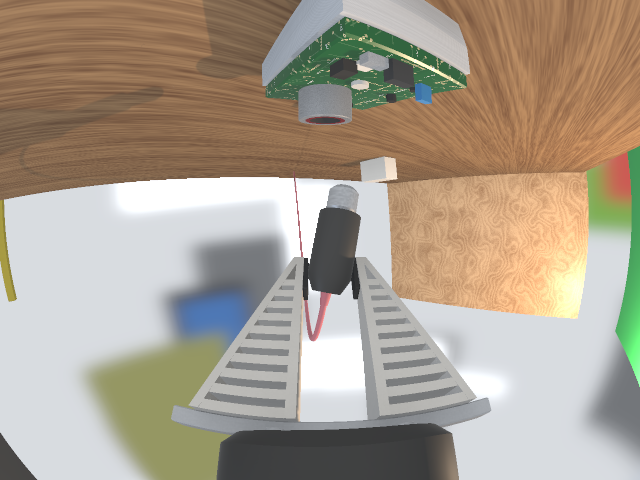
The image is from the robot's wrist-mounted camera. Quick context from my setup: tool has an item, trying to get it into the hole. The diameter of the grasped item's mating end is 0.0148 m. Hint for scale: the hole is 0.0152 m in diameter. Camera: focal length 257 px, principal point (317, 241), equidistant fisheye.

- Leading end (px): (344, 188)
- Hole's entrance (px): (325, 120)
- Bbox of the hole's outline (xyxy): [309, 117, 340, 123]
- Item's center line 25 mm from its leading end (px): (336, 237)
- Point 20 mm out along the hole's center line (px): (325, 160)
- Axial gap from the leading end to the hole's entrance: 34.0 mm
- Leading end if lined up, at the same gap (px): (325, 188)
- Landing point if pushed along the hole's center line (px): (345, 121)

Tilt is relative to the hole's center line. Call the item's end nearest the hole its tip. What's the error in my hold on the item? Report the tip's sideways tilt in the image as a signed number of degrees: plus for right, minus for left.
9.0°

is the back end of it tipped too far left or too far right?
left

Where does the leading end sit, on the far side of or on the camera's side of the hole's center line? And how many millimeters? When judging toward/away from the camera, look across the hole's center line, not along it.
Unclear from this view: somewhere between 8.0 mm to the camera's side and 3.0 mm to the far side. I'd look again from closer, or from another side.

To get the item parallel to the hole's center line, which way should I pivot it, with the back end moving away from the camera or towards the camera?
Away

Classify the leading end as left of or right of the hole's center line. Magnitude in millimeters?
9.7 mm right

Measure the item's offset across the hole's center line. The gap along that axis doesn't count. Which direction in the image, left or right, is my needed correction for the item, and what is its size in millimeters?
Left, 9.7 mm
